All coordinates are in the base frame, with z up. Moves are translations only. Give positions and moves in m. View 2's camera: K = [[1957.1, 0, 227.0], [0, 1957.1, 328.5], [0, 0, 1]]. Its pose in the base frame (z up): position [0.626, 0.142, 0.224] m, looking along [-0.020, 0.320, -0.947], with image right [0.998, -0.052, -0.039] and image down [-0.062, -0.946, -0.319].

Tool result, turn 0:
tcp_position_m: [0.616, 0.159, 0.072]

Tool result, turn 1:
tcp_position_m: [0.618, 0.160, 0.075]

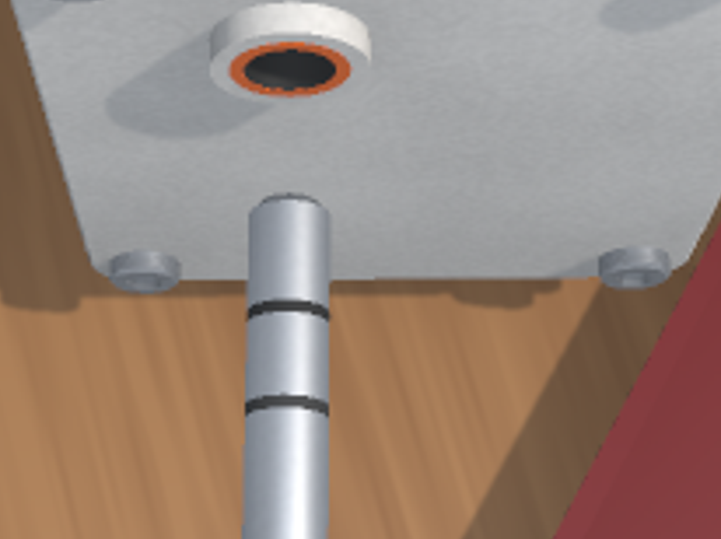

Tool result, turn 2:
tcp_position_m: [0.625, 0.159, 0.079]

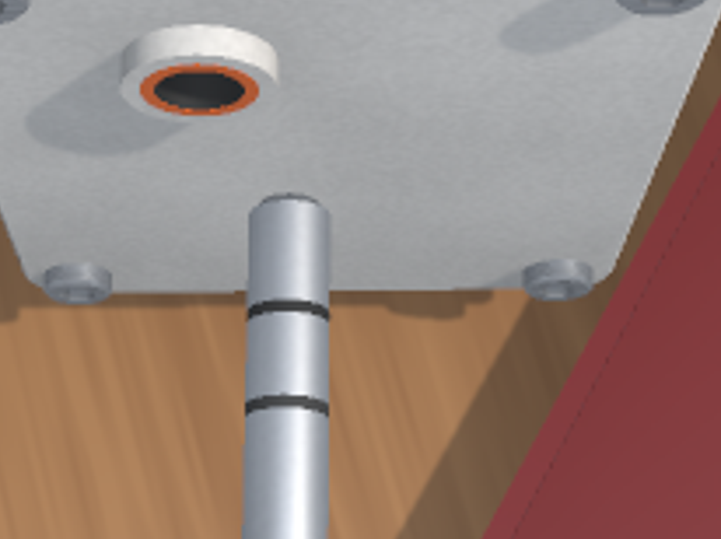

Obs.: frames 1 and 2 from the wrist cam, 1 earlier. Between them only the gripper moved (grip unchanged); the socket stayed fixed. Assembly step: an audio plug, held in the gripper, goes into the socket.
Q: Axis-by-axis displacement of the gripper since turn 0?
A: [0.009, 0.000, 0.007]
